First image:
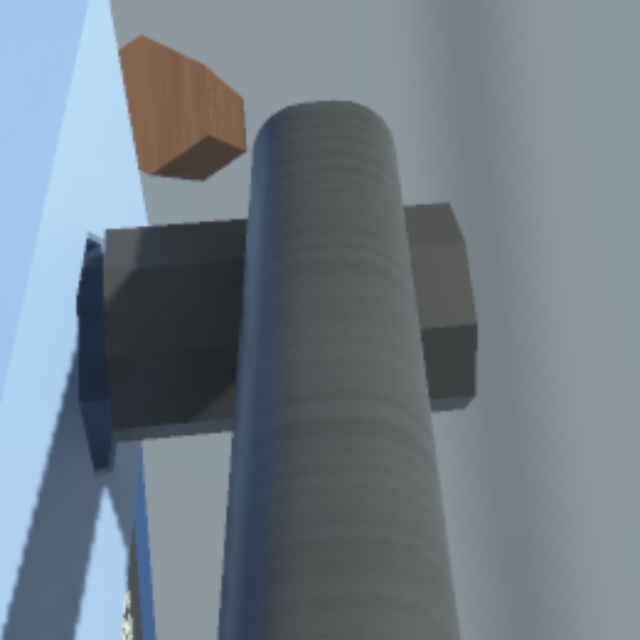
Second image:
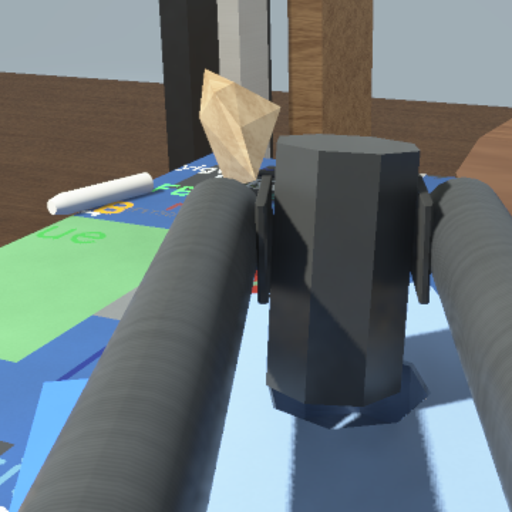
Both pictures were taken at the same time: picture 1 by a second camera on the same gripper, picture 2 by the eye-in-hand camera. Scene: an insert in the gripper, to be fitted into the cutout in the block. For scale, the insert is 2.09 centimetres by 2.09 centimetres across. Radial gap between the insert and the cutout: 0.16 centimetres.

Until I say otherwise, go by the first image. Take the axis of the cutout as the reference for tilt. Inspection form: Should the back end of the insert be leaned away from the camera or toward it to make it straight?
The back end should be leaned 6.8° toward the camera.
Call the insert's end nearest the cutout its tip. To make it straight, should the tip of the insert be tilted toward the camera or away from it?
The tip should be tilted 6.8° away from the camera.
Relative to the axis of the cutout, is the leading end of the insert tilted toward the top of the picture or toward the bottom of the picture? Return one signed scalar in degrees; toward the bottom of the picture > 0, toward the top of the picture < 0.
+0.5
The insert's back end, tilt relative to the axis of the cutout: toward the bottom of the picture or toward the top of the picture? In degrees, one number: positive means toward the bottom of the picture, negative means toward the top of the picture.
-0.5
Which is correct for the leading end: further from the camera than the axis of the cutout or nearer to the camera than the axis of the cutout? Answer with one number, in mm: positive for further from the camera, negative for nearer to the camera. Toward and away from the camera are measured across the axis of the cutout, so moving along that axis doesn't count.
-1.6
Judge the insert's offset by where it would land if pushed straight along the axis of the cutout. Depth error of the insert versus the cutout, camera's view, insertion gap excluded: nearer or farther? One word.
nearer
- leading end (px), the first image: x=111, y=335
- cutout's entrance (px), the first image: x=100, y=352
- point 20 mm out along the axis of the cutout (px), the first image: x=285, y=337
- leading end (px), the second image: x=332, y=377
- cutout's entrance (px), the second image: x=346, y=384
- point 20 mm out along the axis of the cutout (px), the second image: x=347, y=268
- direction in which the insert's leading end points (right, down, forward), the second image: [-0.06, 0.97, 0.22]
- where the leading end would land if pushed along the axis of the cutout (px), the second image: x=332, y=385
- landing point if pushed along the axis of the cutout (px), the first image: x=97, y=336
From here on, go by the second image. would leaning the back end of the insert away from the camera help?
no
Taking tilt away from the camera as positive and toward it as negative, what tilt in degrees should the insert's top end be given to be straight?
-6.1°
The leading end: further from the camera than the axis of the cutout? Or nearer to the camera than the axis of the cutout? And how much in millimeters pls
0.5 mm nearer
